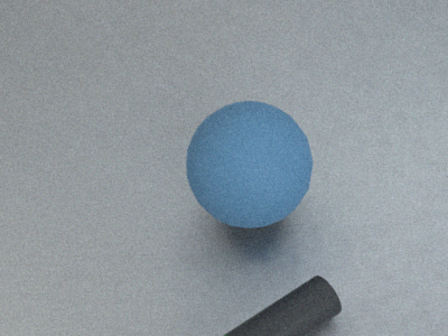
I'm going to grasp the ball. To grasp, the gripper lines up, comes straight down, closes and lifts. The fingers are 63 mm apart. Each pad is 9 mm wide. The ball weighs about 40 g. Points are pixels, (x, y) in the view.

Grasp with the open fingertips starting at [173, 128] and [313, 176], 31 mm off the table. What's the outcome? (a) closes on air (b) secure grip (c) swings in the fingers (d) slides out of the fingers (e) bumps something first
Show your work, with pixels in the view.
Way in: clear.
The fingers overlap it by 20 mm from their tips.
Width at the pads: 48 mm
Once gripped, the pads press on it about 10° from head-on.
Weight: about 40 g
Center of mass: [249, 165], 0 mm horizontally from the middle of where it's gripped
The pads can hold that.
Answer: b
